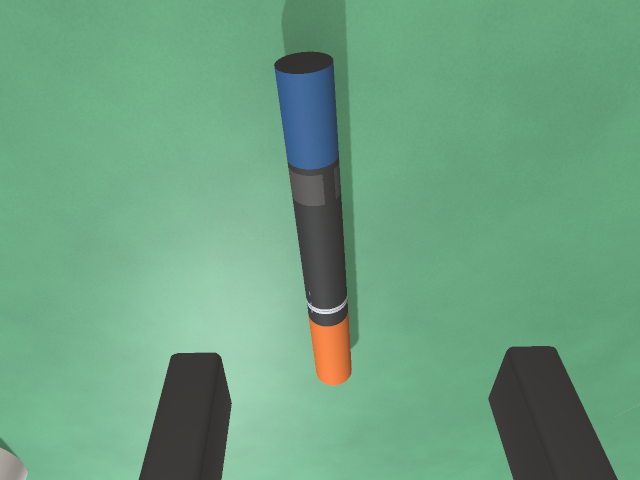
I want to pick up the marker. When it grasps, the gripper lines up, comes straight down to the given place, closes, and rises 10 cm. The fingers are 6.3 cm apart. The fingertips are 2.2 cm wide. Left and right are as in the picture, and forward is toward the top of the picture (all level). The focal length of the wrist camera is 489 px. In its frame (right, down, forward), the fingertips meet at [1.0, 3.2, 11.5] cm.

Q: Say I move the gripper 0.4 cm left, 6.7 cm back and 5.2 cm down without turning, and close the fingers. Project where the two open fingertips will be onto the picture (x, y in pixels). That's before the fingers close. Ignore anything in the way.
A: [254, 364] and [410, 361]

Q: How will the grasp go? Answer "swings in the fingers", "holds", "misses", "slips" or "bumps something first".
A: misses

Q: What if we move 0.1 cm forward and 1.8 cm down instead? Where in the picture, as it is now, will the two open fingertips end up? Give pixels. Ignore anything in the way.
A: [235, 316] and [477, 312]

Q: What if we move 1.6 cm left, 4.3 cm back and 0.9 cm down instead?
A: [196, 437] and [402, 433]

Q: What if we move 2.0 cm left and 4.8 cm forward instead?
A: [77, 215] and [447, 208]

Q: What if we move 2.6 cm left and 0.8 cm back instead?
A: [125, 398] and [383, 393]

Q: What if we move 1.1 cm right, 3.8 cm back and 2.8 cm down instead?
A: [286, 372] and [477, 368]

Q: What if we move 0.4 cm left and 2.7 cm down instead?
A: [226, 295] and [454, 291]
